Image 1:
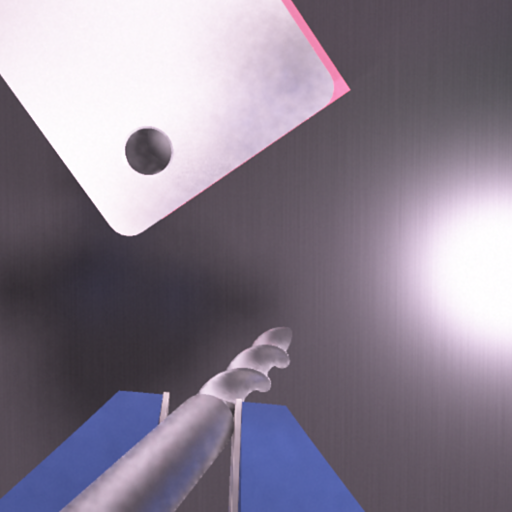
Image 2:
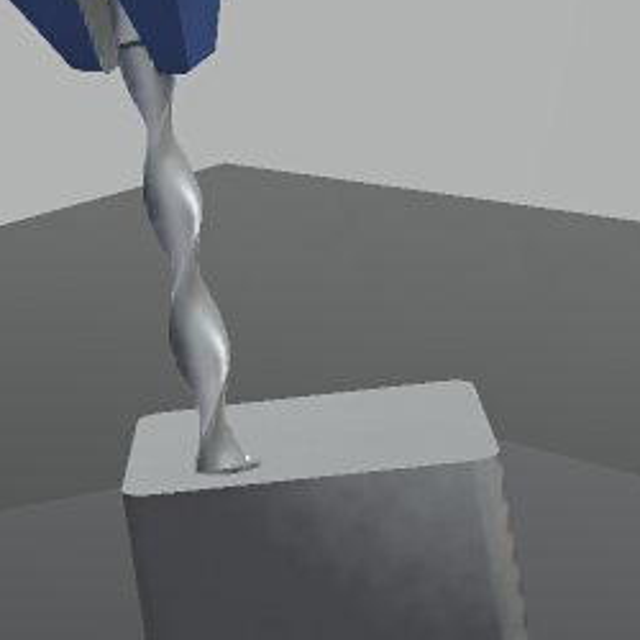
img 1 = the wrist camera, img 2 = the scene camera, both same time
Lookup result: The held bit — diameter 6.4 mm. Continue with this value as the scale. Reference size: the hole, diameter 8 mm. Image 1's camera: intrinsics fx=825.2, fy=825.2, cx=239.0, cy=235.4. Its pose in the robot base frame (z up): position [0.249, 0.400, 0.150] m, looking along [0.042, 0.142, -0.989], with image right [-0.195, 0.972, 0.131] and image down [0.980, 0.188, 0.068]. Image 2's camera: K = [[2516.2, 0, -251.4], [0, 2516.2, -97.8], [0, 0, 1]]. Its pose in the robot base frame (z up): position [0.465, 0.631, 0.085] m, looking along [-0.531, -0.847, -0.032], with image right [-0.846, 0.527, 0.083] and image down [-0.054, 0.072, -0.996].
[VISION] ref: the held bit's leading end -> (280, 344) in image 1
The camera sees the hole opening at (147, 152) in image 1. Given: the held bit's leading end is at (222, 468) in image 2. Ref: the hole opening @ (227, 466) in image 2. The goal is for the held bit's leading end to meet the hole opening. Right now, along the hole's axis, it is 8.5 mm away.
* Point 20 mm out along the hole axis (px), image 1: (123, 166)
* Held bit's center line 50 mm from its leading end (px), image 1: (200, 428)
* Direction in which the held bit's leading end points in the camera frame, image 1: [0.22, -0.05, 0.97]
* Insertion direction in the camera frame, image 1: [0.07, -0.20, 0.98]
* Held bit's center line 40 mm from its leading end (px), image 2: (156, 110)
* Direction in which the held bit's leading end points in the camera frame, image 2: [0.14, 0.96, -0.23]
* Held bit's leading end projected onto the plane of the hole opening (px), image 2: (234, 546)
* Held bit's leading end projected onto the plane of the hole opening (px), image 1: (281, 327)
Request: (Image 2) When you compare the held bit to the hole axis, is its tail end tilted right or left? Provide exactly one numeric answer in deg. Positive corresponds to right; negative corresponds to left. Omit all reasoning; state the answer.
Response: -2
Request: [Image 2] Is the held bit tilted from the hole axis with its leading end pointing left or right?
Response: Right
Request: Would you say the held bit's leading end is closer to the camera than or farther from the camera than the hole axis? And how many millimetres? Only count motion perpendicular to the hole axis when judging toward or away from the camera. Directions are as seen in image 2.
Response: Closer, 38.1 mm
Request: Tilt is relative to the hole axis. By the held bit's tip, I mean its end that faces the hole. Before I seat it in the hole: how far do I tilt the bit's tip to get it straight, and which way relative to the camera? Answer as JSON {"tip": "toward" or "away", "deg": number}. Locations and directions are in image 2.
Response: {"tip": "away", "deg": 12}
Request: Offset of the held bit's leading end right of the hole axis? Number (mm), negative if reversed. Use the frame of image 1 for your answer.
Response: +22.8
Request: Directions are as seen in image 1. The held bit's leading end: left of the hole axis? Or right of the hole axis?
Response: Right
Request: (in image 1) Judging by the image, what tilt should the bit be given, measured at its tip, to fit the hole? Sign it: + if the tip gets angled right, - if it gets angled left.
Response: -9°
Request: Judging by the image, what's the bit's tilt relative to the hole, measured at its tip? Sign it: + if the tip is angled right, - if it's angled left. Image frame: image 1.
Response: 9°
